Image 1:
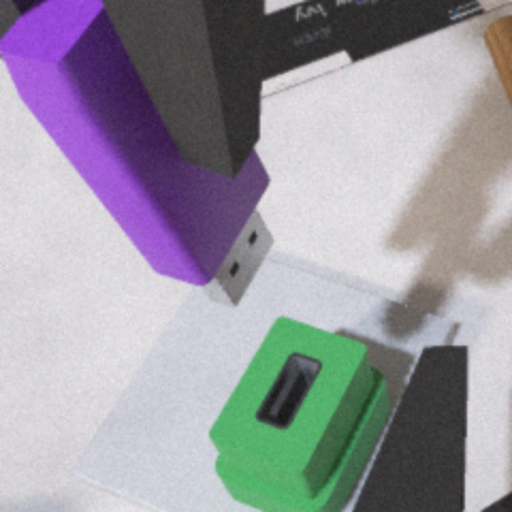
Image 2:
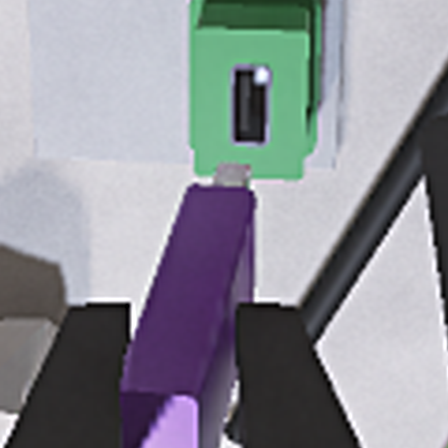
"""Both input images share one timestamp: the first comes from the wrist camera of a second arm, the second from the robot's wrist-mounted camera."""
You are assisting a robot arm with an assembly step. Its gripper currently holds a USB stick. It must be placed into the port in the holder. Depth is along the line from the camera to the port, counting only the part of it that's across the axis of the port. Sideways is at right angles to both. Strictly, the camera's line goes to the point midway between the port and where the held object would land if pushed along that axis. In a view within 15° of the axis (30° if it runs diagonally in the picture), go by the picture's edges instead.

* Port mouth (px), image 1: (289, 390)
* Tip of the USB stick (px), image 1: (243, 270)
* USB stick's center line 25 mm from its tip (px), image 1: (178, 167)
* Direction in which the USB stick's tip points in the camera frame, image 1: [0.12, 0.56, 0.82]
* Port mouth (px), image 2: (250, 105)
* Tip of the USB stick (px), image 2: (234, 201)
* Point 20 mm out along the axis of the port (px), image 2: (244, 156)
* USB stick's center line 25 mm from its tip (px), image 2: (204, 303)
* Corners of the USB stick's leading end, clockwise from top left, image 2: (218, 160), (251, 163), (250, 240), (217, 237)
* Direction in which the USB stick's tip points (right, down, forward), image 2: [0.18, -0.44, 0.88]
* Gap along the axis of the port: 37 mm
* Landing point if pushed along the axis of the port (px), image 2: (246, 101)
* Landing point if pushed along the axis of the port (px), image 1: (288, 385)

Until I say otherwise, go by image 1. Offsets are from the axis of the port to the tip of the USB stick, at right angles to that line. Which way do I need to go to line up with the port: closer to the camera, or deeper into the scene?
Closer to the camera.

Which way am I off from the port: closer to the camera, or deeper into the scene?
Deeper into the scene.

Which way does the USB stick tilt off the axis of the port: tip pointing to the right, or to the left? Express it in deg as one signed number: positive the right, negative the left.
6

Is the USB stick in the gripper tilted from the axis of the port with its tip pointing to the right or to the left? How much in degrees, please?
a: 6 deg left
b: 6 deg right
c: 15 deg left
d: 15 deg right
b
